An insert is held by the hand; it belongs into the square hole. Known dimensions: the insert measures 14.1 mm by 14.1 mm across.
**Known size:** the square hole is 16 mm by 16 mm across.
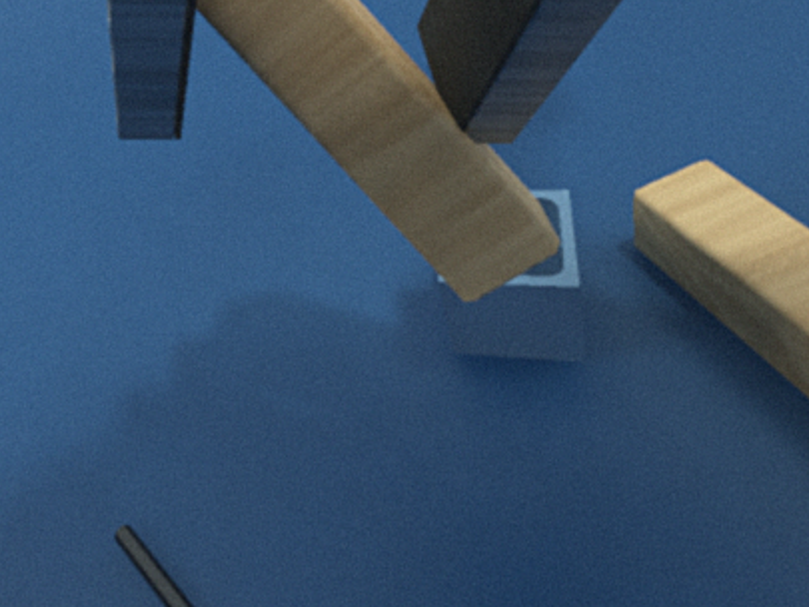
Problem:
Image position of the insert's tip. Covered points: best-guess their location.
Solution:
(504, 252)
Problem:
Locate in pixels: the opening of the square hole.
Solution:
(504, 235)
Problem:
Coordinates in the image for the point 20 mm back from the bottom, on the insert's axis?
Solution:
(405, 143)
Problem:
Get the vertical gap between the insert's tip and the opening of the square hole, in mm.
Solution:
16.5 mm
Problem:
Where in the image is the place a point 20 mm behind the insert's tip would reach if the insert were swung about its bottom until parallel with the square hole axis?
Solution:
(489, 141)
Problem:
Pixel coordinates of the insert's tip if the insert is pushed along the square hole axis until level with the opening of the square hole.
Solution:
(515, 329)
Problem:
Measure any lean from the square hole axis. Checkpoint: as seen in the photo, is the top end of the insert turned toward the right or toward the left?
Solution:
left
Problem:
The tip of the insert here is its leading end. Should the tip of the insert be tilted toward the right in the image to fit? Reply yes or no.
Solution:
no
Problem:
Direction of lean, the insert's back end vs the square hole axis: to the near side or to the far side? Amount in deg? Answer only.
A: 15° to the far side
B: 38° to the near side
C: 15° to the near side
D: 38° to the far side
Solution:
A
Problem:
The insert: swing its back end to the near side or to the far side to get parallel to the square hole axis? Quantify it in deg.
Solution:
Near side, 15°
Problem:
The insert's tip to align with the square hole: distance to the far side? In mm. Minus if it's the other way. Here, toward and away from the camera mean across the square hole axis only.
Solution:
+17.6
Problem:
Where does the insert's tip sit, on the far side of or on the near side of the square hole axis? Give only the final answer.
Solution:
Near side
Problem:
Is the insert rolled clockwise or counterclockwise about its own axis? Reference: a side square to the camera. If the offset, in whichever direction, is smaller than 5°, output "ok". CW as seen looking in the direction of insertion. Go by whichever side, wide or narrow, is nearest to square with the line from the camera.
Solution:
Clockwise
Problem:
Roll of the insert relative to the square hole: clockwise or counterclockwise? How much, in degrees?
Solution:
Counterclockwise, 17°
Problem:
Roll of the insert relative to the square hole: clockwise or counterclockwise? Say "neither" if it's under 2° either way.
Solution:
Counterclockwise
